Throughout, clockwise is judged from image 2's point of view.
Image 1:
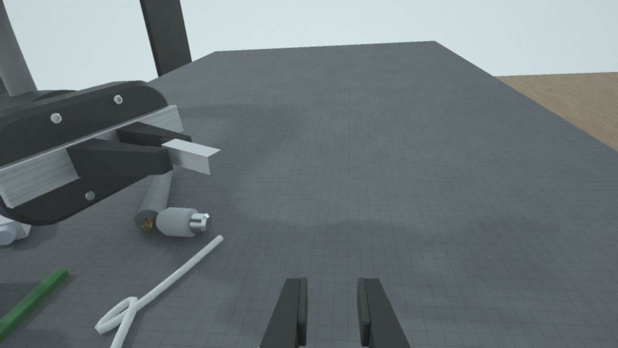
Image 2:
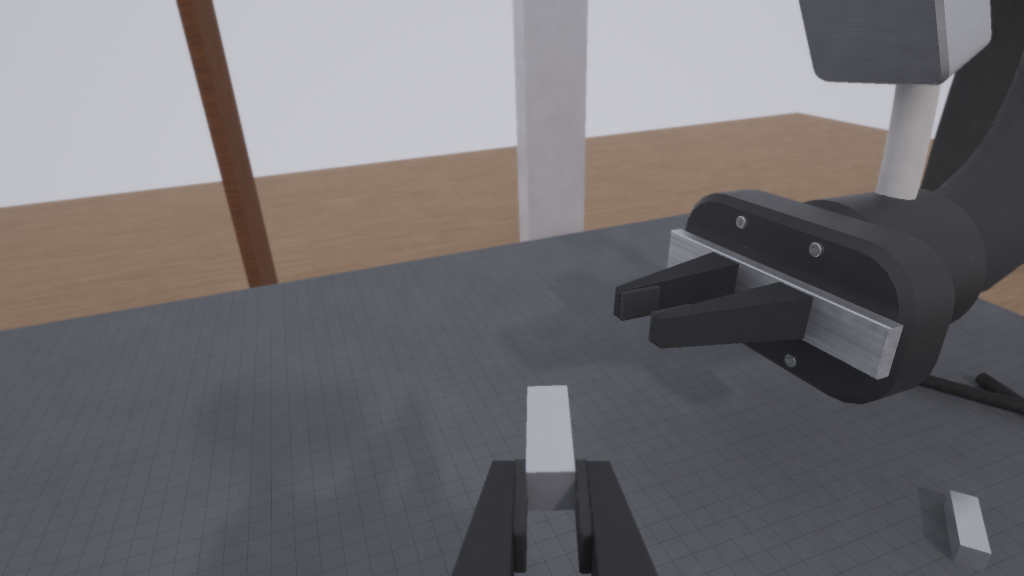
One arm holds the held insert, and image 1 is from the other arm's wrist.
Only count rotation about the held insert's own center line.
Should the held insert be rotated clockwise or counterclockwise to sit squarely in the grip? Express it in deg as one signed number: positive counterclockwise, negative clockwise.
-2
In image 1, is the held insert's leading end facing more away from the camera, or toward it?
Toward
